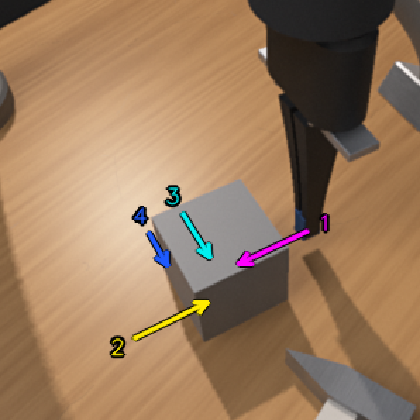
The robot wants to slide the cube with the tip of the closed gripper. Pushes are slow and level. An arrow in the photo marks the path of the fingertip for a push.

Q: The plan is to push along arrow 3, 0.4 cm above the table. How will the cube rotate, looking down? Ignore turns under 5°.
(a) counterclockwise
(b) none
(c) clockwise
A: b
